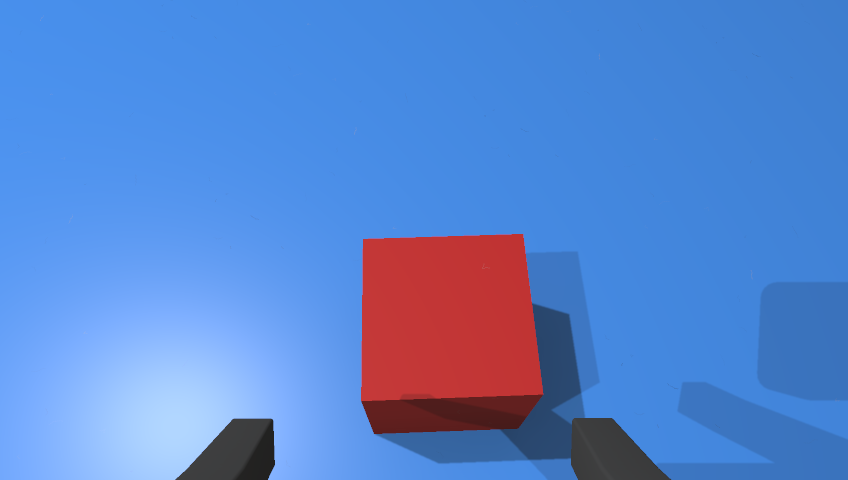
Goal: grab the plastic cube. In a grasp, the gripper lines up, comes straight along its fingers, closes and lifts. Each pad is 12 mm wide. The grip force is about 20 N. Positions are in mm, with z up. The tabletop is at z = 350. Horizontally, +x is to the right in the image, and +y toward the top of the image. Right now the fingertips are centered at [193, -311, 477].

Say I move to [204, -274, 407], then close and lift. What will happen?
It's held firmly, and lifts cleanly.

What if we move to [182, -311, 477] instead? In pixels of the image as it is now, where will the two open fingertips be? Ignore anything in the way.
[228, 442] and [525, 442]

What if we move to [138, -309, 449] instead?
[102, 450] and [355, 449]
